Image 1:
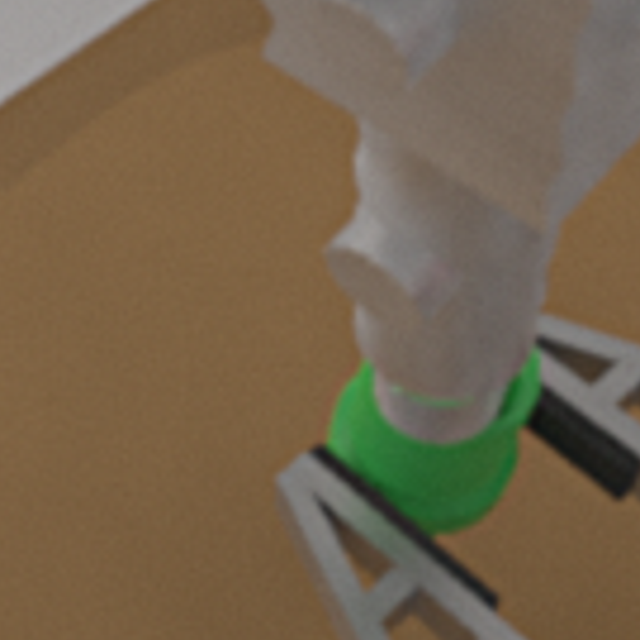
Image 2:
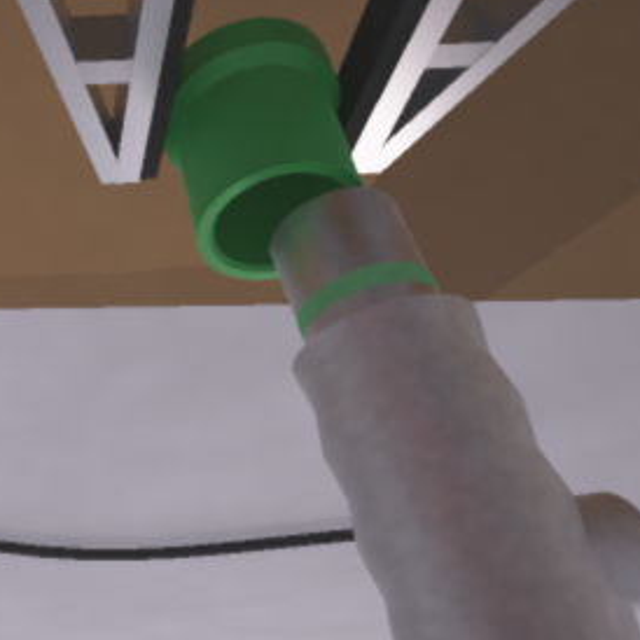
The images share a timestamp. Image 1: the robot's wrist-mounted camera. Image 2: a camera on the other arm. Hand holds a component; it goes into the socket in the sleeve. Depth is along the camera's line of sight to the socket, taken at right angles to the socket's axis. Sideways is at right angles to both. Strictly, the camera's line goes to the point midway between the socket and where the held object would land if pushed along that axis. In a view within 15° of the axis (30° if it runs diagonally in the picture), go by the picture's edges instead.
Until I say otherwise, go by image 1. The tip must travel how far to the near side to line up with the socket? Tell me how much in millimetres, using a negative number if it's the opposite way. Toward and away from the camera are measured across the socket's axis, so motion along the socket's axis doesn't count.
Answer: -4.5

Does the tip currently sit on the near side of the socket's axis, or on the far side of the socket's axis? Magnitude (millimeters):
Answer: 4.5 mm to the near side

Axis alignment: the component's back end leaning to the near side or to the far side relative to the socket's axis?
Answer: Near side

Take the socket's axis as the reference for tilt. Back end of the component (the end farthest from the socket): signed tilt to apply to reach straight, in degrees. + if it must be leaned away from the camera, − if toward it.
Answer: 4°
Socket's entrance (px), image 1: (453, 362)
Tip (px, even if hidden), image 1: (437, 388)
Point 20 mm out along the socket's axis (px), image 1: (493, 262)
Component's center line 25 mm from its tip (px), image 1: (450, 266)
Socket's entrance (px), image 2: (280, 225)
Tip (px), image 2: (330, 227)
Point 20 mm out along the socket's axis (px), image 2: (327, 381)
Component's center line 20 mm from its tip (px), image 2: (403, 395)
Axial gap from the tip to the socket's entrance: 1.8 mm
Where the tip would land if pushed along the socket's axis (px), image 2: (325, 215)
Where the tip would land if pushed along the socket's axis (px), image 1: (434, 396)
